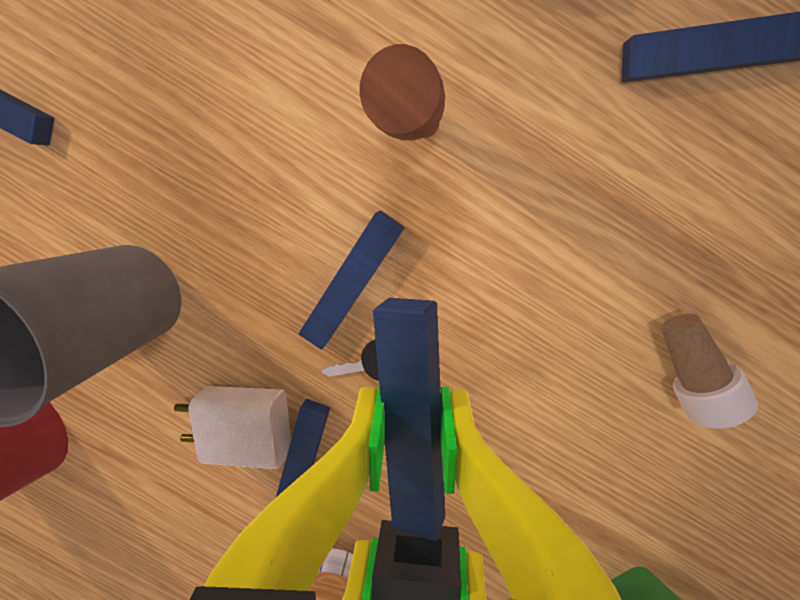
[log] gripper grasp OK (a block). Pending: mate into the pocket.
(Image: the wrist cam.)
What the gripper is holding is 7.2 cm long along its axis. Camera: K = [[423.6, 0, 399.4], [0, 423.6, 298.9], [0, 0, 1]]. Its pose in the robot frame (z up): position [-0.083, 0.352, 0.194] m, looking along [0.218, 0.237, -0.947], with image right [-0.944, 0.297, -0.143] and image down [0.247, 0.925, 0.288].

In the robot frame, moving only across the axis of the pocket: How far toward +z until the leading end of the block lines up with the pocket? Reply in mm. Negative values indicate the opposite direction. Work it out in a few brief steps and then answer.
Move to the right ≈ 0.2 mm, along [-0.94, 0.33, -0.05]
Move away from the viewer ≈ 0.2 mm, along [0.05, -0.01, -1.00]
z: 0.2 × -0.05 + 0.2 × -1.0 = -0.2 mm
Final answer: -0.2

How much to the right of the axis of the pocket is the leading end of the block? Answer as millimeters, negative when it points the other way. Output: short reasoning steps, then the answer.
Tip at (419, 524), pocket at (418, 550)
Gap along the axis ≈ 10.5 mm
Pushed straight in, it lands at (417, 550)
Its miss has a component of 0.5 px to the left
Scale that way ≈ 3.16 px/mm
Offset = 0.5 / 3.16 = 0.2 mm
Final answer: -0.2

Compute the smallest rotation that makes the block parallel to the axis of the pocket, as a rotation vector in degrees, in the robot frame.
[2, -1, -5]

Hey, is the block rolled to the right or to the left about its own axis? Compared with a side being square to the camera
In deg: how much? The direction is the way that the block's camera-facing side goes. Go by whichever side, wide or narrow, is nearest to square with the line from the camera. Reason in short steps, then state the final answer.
Across its tip, its midline runs from (400, 518) to (439, 529)
Square to the camera, that would run from (398, 525) to (439, 523)
So it's rolled about 23° to the left
Final answer: 23 deg left

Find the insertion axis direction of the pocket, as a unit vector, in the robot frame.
[0.33, 0.94, 0.01]

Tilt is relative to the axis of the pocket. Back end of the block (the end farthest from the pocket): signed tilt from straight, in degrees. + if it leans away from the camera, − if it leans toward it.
-2°

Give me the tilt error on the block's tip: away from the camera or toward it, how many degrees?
Away from the camera, 2°

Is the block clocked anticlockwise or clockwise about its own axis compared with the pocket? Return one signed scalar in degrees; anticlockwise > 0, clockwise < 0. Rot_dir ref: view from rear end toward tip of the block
-17

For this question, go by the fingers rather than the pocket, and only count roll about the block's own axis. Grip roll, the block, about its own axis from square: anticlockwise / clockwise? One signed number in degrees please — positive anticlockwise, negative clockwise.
-20

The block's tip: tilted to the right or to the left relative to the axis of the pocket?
Right

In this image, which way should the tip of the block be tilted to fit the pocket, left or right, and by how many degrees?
Left, 6 degrees

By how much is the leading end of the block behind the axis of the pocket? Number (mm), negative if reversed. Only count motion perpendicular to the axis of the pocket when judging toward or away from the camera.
-0.2

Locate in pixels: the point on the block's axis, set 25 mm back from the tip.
(415, 457)

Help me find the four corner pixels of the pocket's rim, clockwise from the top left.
(396, 534), (441, 539), (441, 567), (393, 561)

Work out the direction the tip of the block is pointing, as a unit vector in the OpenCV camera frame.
[0.06, 0.95, 0.31]

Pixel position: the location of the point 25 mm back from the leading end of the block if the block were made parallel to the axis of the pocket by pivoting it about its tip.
(423, 455)
